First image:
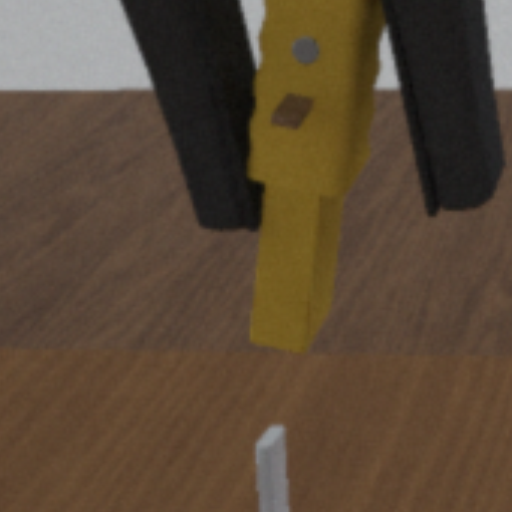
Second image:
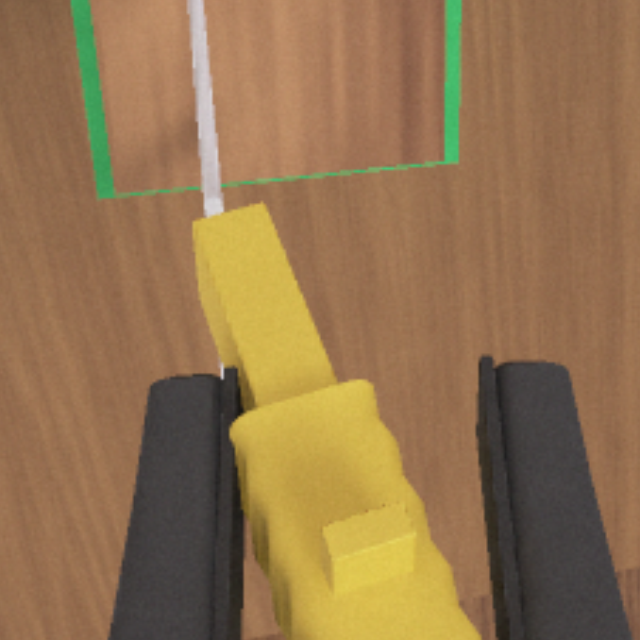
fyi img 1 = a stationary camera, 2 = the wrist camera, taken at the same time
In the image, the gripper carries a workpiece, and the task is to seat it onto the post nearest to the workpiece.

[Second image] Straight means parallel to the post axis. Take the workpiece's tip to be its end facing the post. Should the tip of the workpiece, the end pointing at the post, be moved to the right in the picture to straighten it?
Yes
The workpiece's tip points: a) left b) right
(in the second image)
a
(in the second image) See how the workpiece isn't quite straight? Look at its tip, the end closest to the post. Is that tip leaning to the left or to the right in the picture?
Left
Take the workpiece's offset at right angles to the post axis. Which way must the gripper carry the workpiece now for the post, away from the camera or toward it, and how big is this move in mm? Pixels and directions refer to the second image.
Away from the camera, 4.7 mm.
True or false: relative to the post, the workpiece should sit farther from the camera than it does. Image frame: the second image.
True
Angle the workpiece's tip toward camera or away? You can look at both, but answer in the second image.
away
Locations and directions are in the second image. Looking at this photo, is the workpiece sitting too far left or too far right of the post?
It's sitting too far right.
